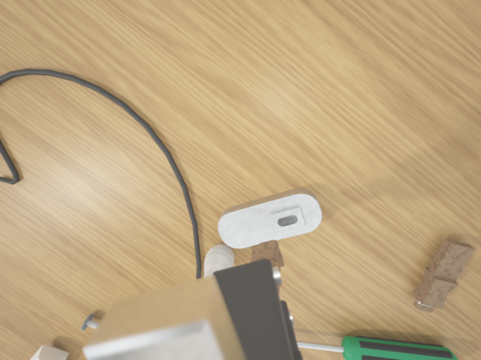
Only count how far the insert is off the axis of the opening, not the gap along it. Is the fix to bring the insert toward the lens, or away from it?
Toward the lens, 3.6 mm.
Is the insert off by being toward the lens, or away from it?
Away from the lens, 3.6 mm.
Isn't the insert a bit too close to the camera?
No
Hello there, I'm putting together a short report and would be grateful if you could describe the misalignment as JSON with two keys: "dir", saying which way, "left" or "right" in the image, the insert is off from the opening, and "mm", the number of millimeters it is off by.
{"dir": "left", "mm": 11.0}
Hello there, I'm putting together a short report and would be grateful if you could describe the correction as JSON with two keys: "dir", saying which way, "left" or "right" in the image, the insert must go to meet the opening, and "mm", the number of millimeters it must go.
{"dir": "right", "mm": 11.0}
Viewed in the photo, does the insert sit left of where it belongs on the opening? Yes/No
Yes
